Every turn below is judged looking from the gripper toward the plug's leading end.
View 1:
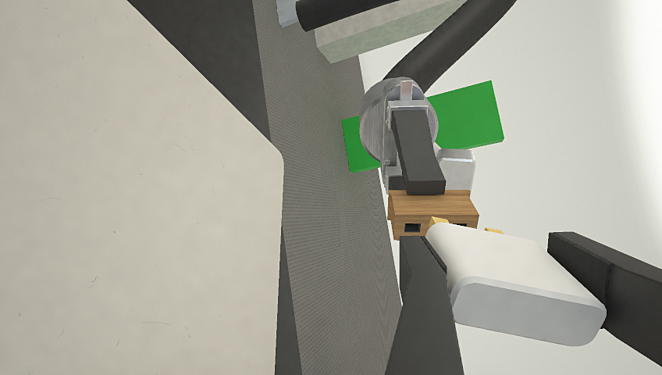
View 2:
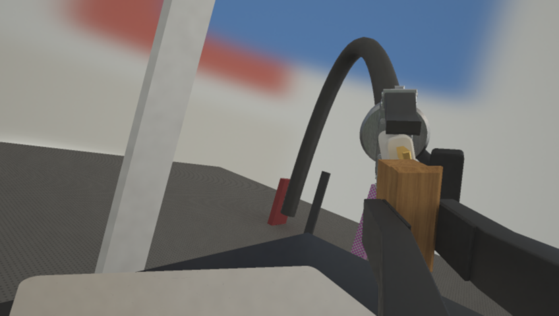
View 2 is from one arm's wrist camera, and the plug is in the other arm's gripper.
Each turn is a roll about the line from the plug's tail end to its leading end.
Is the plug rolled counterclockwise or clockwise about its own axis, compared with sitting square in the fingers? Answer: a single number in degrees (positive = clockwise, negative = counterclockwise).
13
